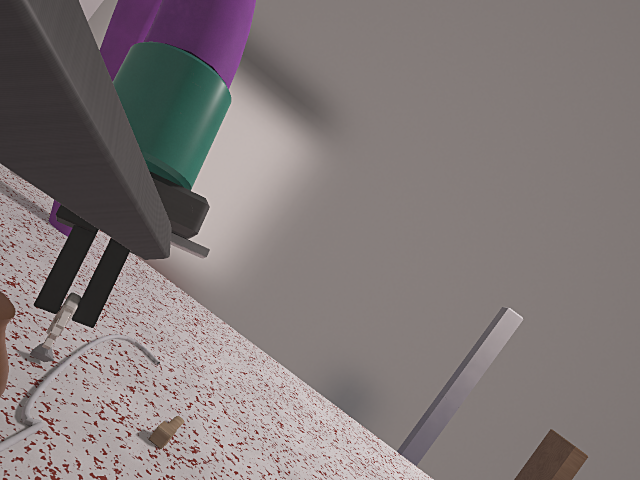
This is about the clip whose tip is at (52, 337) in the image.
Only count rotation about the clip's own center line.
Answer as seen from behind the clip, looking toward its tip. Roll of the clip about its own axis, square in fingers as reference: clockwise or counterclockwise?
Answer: counterclockwise
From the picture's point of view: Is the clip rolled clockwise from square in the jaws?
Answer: yes
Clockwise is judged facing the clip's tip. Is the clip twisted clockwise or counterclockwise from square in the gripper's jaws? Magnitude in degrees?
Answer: clockwise, 6°
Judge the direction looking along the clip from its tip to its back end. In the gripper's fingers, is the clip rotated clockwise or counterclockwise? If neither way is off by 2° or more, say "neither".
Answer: clockwise
